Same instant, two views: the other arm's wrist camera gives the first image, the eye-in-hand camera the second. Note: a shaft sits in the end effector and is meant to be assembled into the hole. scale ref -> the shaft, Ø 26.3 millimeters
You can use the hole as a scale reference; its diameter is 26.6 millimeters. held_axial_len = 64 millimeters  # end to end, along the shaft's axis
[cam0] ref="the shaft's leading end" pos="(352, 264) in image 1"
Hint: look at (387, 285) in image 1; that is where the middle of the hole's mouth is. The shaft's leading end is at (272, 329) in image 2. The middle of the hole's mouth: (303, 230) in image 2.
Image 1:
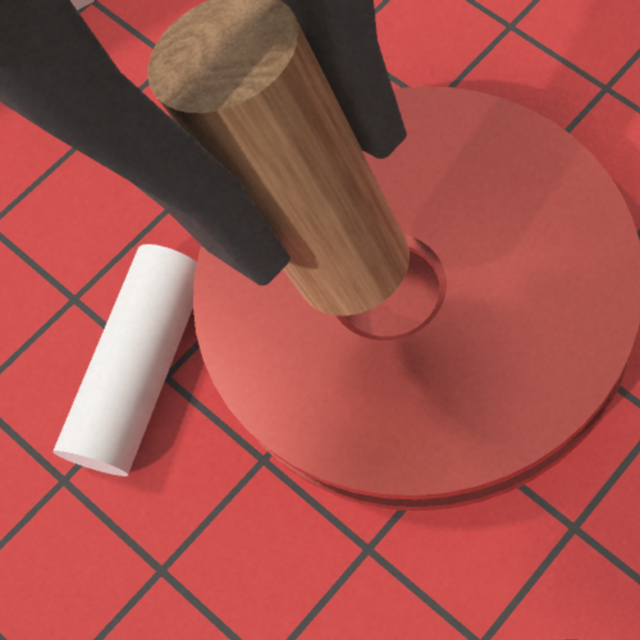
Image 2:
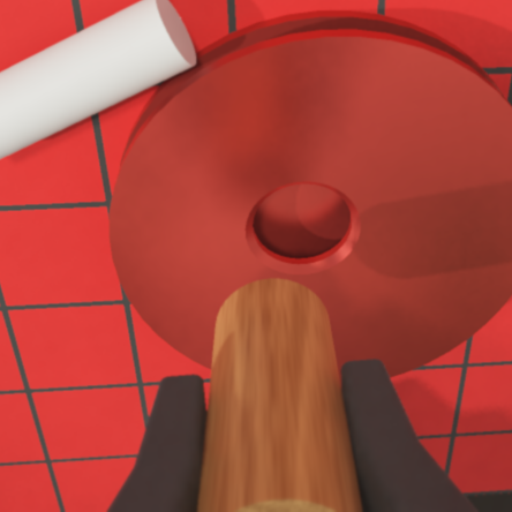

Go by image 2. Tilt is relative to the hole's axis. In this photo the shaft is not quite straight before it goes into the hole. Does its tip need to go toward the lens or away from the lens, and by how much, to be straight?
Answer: Toward the lens, 12°
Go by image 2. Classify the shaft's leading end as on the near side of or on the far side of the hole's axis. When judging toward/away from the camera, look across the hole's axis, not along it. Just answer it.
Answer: far side
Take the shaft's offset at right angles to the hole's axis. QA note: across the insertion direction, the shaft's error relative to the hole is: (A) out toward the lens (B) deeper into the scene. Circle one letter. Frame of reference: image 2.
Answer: B
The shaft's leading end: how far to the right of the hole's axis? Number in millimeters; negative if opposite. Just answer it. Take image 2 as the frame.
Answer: -9.8
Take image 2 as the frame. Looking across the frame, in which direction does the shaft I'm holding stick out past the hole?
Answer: To the left.
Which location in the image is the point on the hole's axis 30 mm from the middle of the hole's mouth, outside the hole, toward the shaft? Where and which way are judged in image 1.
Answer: (369, 228)
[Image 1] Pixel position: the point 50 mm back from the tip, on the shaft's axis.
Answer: (258, 109)
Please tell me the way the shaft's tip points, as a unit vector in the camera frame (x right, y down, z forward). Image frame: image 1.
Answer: [0.20, 0.44, 0.88]
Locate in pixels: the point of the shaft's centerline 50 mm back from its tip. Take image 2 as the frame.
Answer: (279, 496)
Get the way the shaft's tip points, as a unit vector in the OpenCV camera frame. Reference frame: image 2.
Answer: [-0.05, -0.34, 0.94]
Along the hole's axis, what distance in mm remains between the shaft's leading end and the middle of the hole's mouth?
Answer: 31.7 mm
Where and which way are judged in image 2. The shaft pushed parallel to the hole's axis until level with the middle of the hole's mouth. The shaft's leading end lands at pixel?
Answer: (267, 243)
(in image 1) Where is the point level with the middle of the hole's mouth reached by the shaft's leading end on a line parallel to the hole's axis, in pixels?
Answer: (374, 321)
